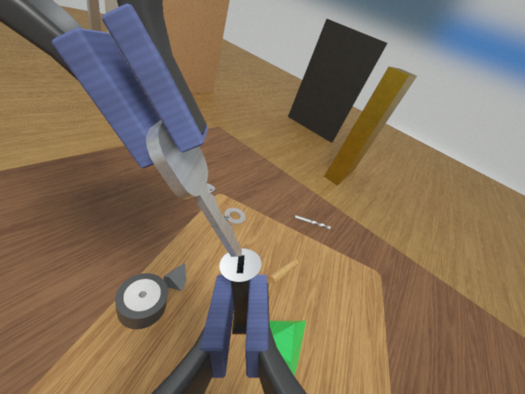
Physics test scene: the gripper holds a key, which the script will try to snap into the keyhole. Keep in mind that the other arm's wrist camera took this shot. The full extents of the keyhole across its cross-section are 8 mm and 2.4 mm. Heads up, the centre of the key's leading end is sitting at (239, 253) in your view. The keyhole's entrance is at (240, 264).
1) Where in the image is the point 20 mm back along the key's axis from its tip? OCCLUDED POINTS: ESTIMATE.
(211, 207)
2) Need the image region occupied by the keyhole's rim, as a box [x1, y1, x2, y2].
[236, 254, 245, 273]
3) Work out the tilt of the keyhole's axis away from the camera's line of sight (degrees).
41
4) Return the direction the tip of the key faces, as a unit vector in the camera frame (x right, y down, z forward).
[0.34, 0.78, 0.52]
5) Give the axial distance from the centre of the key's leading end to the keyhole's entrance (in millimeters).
3.0
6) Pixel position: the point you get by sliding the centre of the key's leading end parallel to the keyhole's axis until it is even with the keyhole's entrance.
(239, 259)
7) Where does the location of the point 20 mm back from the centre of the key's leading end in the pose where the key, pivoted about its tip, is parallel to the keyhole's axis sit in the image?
(235, 204)
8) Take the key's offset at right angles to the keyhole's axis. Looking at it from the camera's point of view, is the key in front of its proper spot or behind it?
behind
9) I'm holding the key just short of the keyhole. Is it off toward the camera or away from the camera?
It's off away from the camera.
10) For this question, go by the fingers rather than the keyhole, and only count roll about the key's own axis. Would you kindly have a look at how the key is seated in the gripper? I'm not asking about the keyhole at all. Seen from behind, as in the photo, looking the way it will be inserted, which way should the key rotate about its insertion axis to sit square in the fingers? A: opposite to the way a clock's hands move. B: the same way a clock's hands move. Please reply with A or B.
A
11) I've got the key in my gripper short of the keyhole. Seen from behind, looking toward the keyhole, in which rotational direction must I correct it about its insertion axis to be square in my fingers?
Counter-clockwise
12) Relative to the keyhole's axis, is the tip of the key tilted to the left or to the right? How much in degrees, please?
20° right
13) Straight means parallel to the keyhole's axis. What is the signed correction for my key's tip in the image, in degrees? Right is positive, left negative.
-20°
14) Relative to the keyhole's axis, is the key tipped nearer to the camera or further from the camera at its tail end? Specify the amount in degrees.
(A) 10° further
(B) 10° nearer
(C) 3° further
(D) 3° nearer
C
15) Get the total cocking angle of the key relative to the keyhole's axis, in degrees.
20
